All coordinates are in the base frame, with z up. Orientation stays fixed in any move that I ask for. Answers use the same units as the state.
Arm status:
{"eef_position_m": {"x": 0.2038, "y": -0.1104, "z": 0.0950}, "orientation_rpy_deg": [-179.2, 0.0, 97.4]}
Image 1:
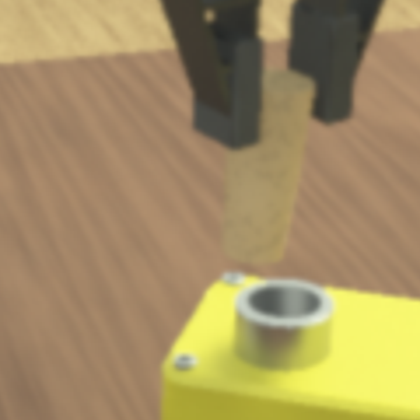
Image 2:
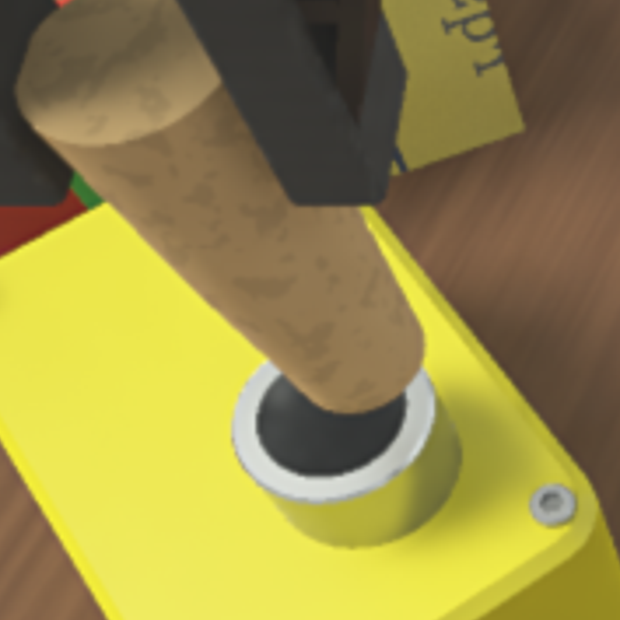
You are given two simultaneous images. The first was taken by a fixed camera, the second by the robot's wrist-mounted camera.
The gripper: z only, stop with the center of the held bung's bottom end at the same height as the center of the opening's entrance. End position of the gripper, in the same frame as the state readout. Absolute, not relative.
{"x": 0.2038, "y": -0.1104, "z": 0.0814}
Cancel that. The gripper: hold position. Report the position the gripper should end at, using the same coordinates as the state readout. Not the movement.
{"x": 0.2038, "y": -0.1104, "z": 0.0950}
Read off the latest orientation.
[-179.2, 0.0, 97.4]
